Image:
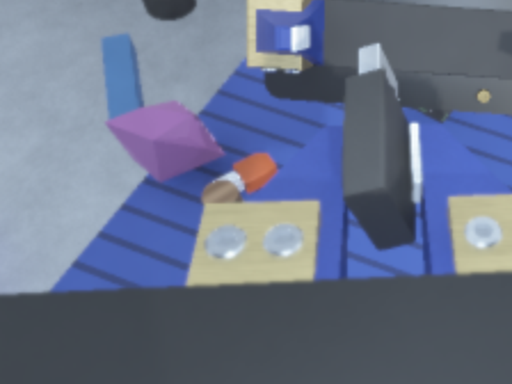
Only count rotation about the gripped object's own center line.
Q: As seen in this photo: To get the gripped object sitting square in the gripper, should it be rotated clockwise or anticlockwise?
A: clockwise
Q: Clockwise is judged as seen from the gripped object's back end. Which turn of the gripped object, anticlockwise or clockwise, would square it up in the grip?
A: clockwise
